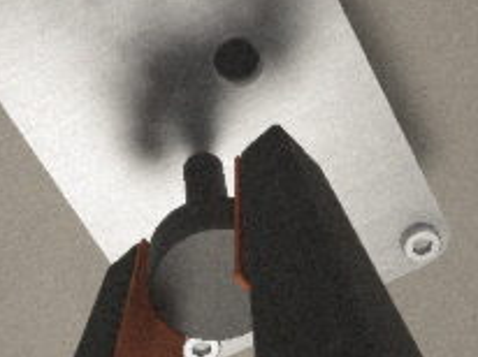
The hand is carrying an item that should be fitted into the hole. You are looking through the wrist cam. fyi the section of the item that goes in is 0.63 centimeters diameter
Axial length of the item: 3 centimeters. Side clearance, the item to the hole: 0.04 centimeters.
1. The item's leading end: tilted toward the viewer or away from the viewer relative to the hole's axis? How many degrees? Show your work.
Leading end at (202, 167)
30 mm back along its center line: (218, 285)
If it were straight, that would be at (215, 288)
The difference has a component of 2.3 px toward the viewer
At about 6.49 px/mm, that's 2.3 / 6.49 = 0.4 mm
Its tail end leans asin(0.4 / 30) = 1° that way, so its leading end points away from the viewer
=> Away, 1°

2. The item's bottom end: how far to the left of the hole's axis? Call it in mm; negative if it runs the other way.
+7.7

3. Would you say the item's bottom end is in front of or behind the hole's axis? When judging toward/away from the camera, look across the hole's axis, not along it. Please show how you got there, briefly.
Leading end at (202, 167), hole at (237, 62)
Gap along the axis ≈ 4.0 mm
Pushed straight in, it lands at (201, 154)
Its miss has a component of 85.1 px away from the viewer
Scale that way ≈ 5.66 px/mm
Offset = 85.1 / 5.66 = 15.0 mm
=> Behind
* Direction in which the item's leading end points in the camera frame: [-0.11, -0.36, 0.93]
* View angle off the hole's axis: 25°
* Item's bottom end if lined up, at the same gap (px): (239, 73)
